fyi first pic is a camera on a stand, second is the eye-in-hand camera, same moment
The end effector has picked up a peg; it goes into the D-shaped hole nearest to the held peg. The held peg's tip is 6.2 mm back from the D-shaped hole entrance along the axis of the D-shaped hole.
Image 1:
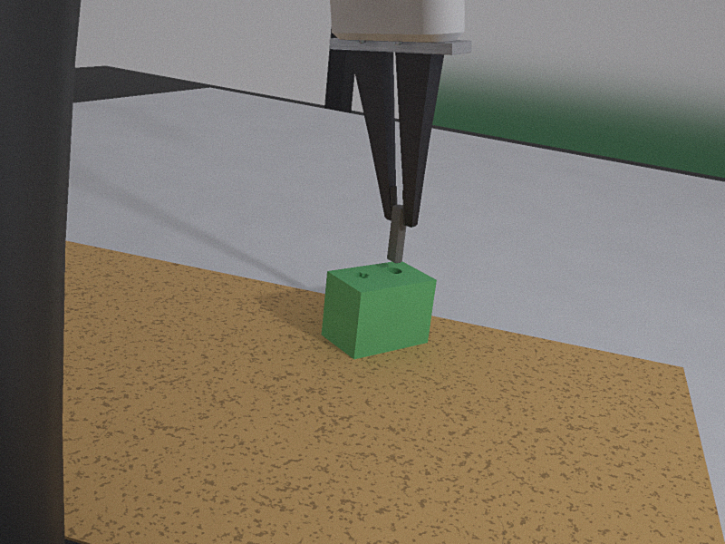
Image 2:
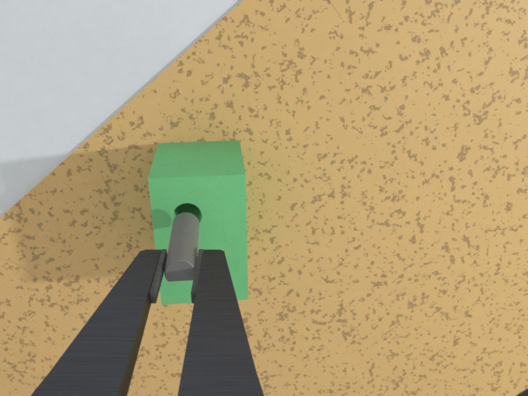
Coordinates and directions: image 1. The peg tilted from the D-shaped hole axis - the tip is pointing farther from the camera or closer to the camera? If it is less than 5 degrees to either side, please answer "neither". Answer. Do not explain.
neither
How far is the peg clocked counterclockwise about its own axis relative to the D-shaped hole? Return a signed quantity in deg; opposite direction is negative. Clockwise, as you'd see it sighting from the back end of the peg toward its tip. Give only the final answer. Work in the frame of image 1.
0
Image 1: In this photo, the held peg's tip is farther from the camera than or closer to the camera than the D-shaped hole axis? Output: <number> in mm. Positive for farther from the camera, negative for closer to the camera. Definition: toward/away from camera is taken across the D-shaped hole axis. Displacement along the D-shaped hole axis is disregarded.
0.1
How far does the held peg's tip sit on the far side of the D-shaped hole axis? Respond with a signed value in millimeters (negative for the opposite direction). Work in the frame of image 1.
0.1
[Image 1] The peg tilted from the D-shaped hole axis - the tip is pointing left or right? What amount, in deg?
0 degrees
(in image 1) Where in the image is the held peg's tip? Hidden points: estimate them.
(394, 260)
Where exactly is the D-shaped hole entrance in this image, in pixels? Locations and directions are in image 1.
(393, 270)
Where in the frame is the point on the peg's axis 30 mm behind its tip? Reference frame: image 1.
(399, 212)
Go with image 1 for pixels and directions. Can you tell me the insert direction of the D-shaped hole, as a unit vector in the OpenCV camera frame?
[-0.10, 0.93, 0.35]
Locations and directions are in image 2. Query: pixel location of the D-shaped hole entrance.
(187, 216)
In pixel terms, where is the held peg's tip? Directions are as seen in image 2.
(186, 223)
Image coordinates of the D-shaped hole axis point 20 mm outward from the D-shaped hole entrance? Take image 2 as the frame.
(184, 242)
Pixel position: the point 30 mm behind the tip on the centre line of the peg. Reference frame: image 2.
(181, 267)
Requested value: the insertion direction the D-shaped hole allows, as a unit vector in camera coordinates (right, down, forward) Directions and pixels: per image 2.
[-0.10, -0.40, 0.91]
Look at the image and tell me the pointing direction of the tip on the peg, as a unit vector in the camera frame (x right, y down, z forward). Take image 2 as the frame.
[-0.09, -0.40, 0.91]
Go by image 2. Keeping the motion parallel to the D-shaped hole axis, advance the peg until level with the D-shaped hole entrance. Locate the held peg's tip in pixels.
(186, 216)
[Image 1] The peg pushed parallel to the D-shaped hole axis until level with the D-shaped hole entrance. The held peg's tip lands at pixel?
(393, 270)
